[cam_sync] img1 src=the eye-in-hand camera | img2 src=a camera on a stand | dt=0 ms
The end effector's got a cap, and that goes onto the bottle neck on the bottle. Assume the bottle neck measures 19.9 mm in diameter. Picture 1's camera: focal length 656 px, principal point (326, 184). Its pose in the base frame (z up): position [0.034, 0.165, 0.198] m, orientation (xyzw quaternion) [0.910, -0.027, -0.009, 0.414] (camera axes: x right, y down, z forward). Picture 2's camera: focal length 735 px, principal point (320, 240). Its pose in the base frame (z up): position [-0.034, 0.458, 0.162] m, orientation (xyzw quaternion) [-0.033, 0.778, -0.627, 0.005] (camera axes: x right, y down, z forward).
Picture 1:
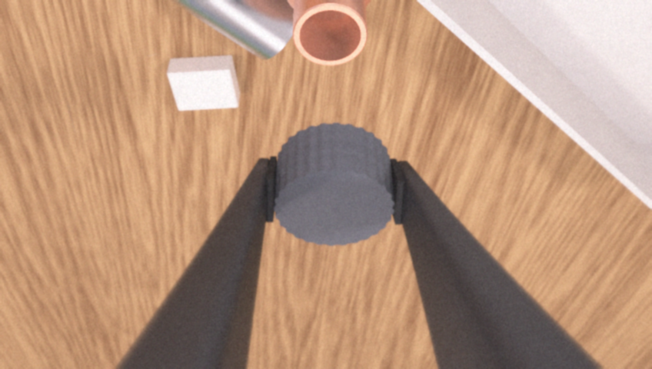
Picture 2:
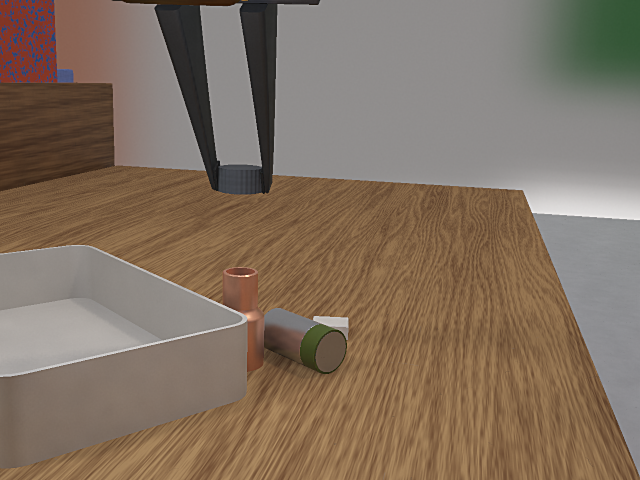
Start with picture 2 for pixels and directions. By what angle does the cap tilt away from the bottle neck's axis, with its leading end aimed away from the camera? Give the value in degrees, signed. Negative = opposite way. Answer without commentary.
0

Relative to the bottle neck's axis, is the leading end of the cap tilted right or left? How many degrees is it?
0°

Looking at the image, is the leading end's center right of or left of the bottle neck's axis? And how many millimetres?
0.2 mm left

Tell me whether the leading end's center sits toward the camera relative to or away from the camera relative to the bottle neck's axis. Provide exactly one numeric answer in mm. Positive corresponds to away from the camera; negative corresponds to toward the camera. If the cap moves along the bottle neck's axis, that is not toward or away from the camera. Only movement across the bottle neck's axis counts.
0.1
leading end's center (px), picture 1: (333, 163)
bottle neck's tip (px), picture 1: (330, 36)
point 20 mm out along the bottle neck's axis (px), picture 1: (331, 86)
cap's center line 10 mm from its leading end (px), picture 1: (333, 198)
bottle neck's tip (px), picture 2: (240, 271)
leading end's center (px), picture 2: (241, 190)
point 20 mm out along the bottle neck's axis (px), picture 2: (240, 236)
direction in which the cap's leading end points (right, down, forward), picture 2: [-0.03, 0.98, 0.22]
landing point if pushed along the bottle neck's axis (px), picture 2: (240, 271)
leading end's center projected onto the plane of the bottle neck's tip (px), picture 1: (331, 36)
